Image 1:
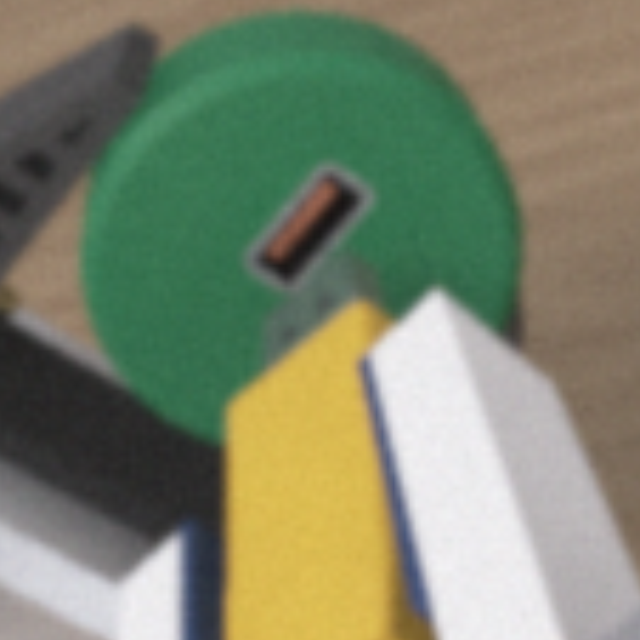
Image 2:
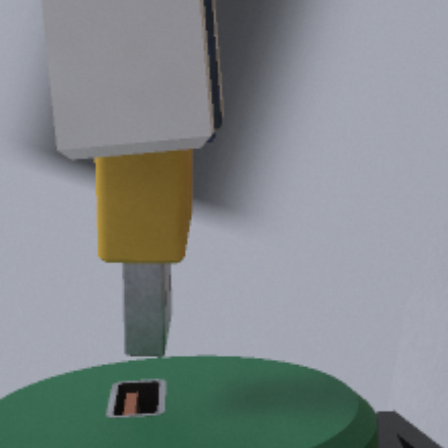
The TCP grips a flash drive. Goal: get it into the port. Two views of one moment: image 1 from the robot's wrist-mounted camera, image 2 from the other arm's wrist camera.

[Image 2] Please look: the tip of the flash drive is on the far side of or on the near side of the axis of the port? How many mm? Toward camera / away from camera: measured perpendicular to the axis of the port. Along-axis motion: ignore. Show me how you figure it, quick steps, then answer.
Image 2: tip at (149, 335), port at (137, 397)
Image 1: tip at (319, 294), port at (308, 229)
Let g be the gap along the axis, d the offset away from image 2's camera, and s the offset to the right in image 2
s ≈ 2.1 mm
In image 2 it looks 7.1 mm out along the axis: 0.95 g + 0.3 d = 7.1
In image 1 it looks 6.4 mm out along the axis: 0.44 g - 0.62 d + 0.65 s = 6.4
Solving: g = 8.2 mm, d = -2.3 mm
Answer: 2.3 mm to the near side

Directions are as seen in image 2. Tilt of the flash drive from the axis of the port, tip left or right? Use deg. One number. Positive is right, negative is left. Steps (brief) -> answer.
Tip at (149, 335)
20 mm back along its center line: (146, 169)
If it were straight, that would be at (133, 164)
The difference has a component of 12.7 px right
At about 8.94 px/mm, that's 12.7 / 8.94 = 1.4 mm
Its tail end leans asin(1.4 / 20) = 4° that way, so its tip points left
Answer: -4

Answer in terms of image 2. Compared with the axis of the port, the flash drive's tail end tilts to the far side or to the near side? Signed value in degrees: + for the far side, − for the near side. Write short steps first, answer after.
If it were straight, the flash drive would be seen about 76° from end-on
It's seen about 66° from end-on
Its tail end leans 76 - 66 = 10° to the near side, so its tip points to the far side
Answer: -10

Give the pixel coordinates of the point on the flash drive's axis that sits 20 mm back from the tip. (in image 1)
(330, 439)

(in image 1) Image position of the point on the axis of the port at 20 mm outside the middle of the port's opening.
(329, 326)

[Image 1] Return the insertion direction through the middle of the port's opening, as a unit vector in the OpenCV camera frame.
[0.00, -0.36, 0.93]

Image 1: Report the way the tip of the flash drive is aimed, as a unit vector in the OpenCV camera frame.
[0.04, -0.53, 0.85]

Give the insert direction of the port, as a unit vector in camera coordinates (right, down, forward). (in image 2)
[0.10, 0.98, 0.14]

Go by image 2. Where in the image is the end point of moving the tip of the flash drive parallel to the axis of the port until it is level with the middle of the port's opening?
(155, 402)

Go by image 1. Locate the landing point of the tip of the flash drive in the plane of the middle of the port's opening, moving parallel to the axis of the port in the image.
(311, 256)
